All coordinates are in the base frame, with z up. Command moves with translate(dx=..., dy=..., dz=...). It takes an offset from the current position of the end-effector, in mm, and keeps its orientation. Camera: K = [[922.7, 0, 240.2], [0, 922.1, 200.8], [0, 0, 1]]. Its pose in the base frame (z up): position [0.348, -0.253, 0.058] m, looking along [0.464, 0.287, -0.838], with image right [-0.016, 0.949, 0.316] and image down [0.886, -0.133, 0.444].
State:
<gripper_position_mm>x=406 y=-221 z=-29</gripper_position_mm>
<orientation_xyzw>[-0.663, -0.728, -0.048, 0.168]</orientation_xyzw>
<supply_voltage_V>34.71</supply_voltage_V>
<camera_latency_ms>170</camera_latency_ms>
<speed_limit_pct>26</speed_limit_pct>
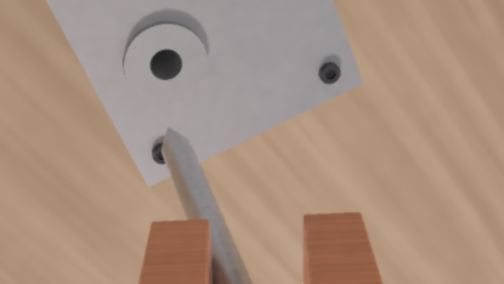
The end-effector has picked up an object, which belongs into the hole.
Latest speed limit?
26%

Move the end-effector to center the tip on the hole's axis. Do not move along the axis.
translate(dx=1, dy=4, dz=0)
